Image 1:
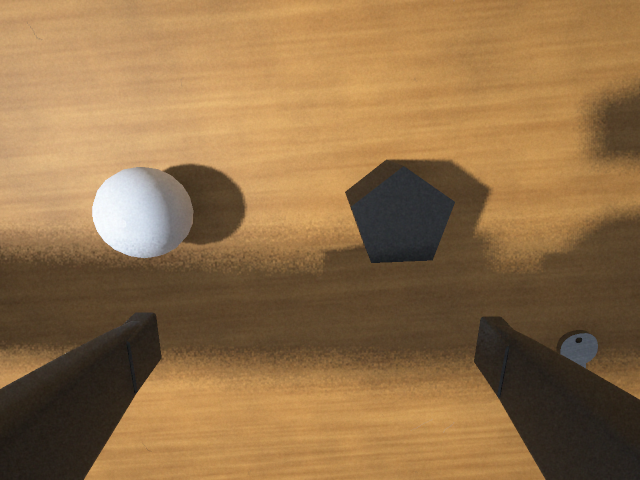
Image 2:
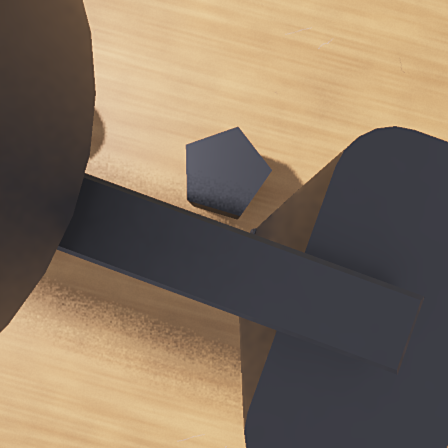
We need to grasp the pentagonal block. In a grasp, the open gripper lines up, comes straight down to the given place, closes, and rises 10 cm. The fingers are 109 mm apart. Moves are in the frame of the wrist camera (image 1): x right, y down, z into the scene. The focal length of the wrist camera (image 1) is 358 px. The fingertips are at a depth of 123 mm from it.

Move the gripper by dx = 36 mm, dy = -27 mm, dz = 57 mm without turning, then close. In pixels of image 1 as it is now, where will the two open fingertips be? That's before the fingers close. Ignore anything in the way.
(282, 252) and (498, 254)

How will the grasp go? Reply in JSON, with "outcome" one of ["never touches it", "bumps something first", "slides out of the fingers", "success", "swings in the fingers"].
{"outcome": "success"}

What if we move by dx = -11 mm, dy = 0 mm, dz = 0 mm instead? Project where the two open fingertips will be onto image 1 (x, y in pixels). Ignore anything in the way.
(128, 336) and (446, 339)

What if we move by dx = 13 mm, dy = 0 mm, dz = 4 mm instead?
(200, 333) and (508, 336)

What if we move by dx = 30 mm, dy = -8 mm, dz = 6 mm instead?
(251, 309) and (553, 313)
